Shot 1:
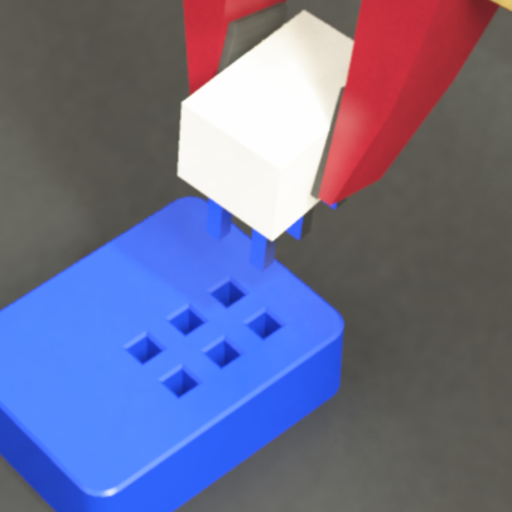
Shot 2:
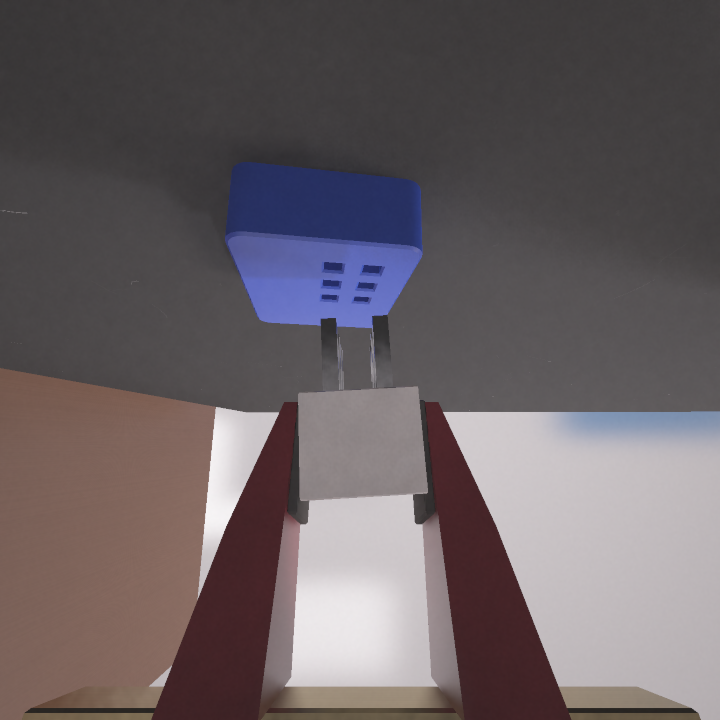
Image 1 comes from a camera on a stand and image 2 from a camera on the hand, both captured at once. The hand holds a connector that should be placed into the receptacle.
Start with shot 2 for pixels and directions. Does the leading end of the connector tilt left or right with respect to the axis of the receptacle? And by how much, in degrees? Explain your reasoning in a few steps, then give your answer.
Leading end at (355, 335)
30 mm back along its center line: (361, 449)
If it were straight, that would be at (353, 449)
The difference has a component of 8.0 px right
At about 3.98 px/mm, that's 8.0 / 3.98 = 2.0 mm
Its back end leans asin(2.0 / 30) = 4° that way, so its leading end points left
Answer: left, 4°
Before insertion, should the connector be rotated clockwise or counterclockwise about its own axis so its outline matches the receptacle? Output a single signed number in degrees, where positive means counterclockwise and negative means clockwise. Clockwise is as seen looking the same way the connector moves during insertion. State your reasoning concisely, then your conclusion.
Across its leading end, its midline runs from (326, 337) to (384, 333)
Matched to the receptacle, that would run from (326, 335) to (383, 335)
So it's rolled about 8° counterclockwise
Answer: -8
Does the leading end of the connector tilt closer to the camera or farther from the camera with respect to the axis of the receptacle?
farther
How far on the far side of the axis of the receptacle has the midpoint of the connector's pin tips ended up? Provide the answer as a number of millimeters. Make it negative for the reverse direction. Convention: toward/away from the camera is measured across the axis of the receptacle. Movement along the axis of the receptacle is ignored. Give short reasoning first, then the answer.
Shot 2: leading end at (355, 335), receptacle at (348, 285)
Shot 1: leading end at (276, 216), receptacle at (204, 335)
Let g be the gap along the axis, d the offset away from shot 2's camera, and s the offset to the right in shot 2
s ≈ 2.2 mm
In shot 2 it looks 13.0 mm out along the axis: 0.91 g + 0.41 d = 13.0
In shot 1 it looks 24.9 mm out along the axis: 0.63 g - 0.55 d - 0.55 s = 24.9
Solving: g = 23.5 mm, d = -20.5 mm
Answer: -20.5
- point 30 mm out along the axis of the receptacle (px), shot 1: (202, 243)
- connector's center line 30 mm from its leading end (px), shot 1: (288, 118)
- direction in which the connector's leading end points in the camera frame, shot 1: [-0.05, 0.63, 0.78]
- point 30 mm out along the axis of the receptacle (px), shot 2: (346, 372)
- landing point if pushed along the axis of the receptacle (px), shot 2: (356, 255)
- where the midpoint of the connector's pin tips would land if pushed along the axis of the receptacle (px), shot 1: (275, 287)
